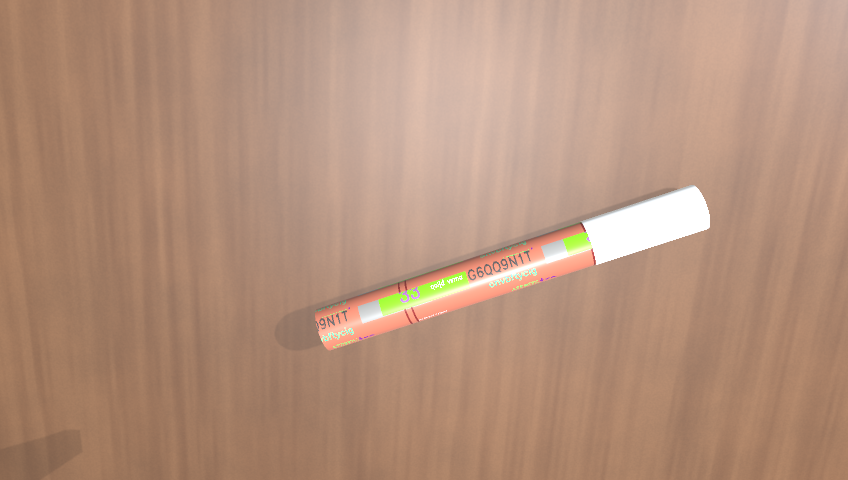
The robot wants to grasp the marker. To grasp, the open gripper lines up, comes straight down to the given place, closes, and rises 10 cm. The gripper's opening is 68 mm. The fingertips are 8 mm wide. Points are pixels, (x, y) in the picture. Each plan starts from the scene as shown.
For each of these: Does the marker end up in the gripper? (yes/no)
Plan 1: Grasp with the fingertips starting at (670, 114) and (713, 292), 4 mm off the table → yes
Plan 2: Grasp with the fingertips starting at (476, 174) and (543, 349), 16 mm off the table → no
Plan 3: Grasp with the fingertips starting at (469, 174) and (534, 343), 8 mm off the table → yes
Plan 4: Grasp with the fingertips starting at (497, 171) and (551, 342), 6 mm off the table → yes
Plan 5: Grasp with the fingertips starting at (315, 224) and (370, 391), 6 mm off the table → yes
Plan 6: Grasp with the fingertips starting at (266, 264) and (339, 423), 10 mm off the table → no
